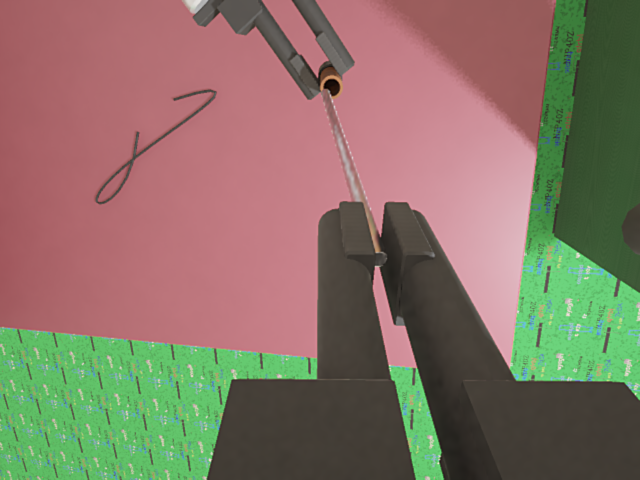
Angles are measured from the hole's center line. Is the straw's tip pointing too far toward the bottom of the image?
No
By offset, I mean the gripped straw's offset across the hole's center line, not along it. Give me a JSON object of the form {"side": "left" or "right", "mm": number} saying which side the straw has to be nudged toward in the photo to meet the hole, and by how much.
{"side": "right", "mm": 3.9}
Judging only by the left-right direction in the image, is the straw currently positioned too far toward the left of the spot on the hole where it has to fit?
Yes
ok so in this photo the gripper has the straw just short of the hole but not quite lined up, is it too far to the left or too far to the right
too far to the left
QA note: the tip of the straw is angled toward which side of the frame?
Left
